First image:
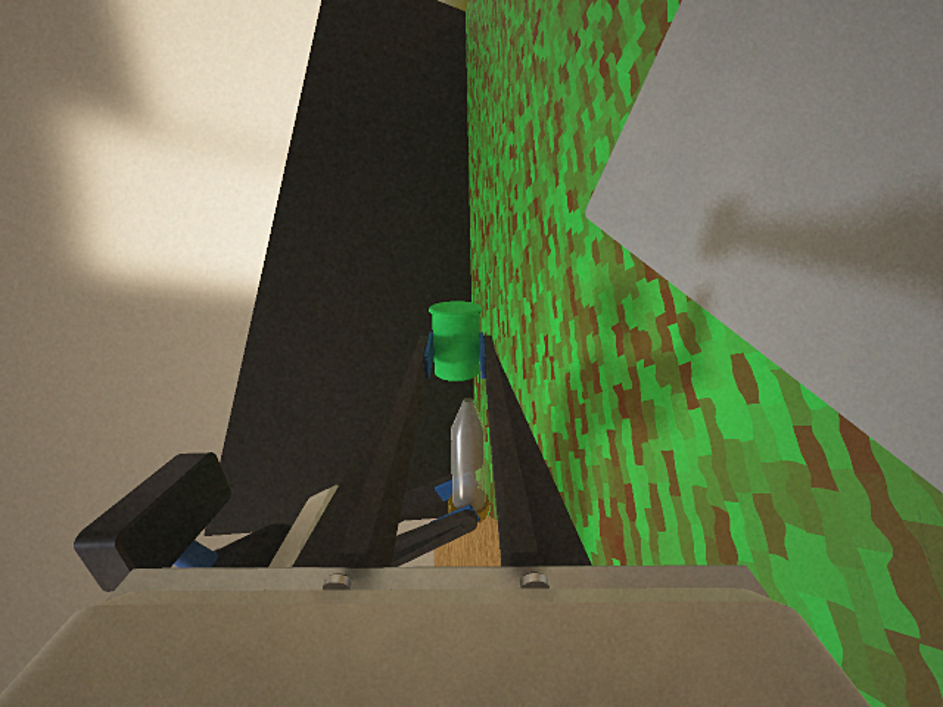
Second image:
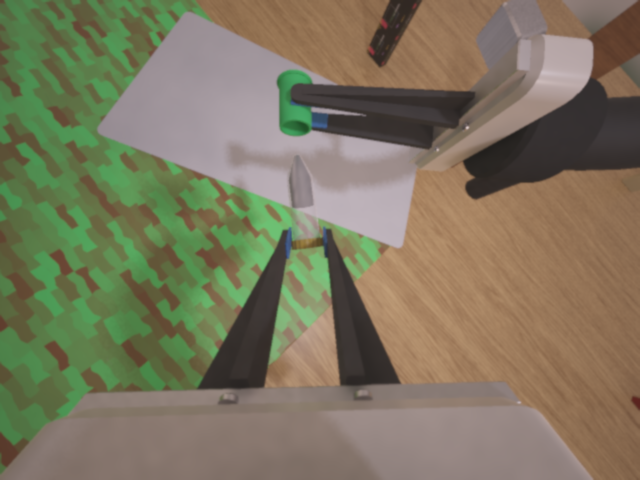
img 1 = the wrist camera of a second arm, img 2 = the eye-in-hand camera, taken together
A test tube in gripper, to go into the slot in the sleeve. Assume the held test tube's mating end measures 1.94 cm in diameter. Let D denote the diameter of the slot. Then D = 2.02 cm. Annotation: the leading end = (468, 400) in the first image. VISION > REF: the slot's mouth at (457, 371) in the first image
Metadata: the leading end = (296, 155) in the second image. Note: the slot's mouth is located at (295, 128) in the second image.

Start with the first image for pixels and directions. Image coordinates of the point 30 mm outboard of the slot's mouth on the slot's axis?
(457, 419)

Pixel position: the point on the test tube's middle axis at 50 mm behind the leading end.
(468, 479)

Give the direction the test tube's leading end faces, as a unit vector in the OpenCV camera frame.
[-0.01, -0.97, -0.24]

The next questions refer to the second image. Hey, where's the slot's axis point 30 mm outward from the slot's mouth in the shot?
(296, 169)

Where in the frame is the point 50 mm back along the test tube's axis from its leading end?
(304, 220)

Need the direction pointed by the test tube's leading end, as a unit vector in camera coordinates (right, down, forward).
[-0.12, -0.99, 0.04]

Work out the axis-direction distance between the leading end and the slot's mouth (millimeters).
17.3 mm

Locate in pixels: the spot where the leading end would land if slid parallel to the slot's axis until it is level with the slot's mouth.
(296, 132)

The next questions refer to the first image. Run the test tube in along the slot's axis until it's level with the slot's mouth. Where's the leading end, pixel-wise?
(467, 371)

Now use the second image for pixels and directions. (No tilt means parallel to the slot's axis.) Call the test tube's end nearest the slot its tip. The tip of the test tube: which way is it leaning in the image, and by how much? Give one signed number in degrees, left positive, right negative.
6°

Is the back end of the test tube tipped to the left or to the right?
right

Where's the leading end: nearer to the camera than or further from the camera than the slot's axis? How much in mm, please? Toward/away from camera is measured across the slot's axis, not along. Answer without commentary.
further, 5.7 mm
